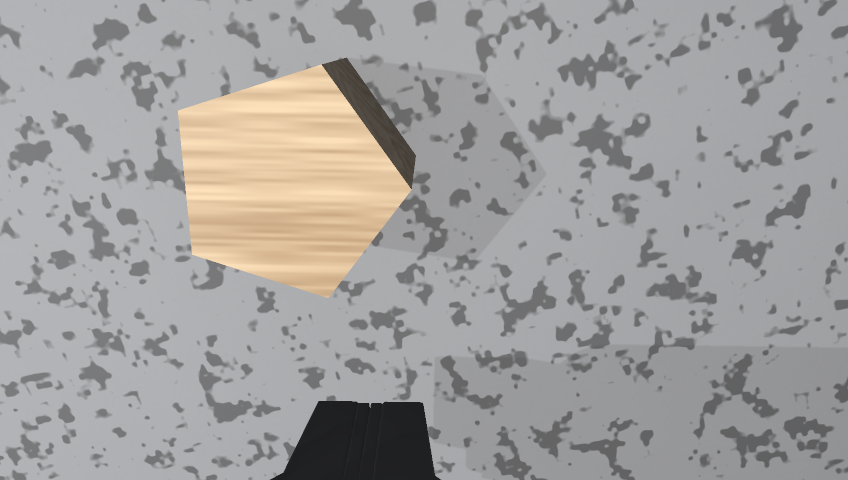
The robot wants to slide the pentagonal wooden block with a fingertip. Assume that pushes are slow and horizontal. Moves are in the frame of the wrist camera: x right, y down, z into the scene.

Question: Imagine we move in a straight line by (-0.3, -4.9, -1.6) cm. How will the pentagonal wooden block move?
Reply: It slides, and turns counterclockwise by about 30° (seen from above).
